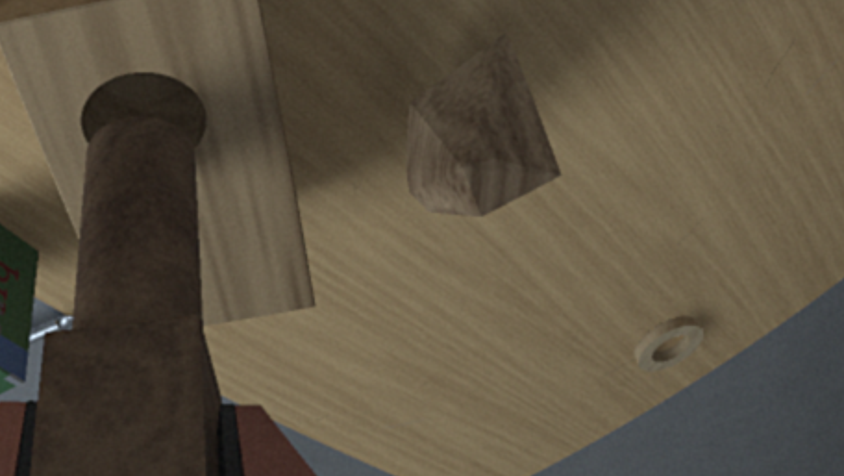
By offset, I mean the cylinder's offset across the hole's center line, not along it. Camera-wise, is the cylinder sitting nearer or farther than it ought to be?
farther
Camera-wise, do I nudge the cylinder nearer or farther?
nearer
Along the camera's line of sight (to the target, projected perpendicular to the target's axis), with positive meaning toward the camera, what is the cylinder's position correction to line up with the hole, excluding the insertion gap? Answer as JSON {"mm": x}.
{"mm": 5.5}
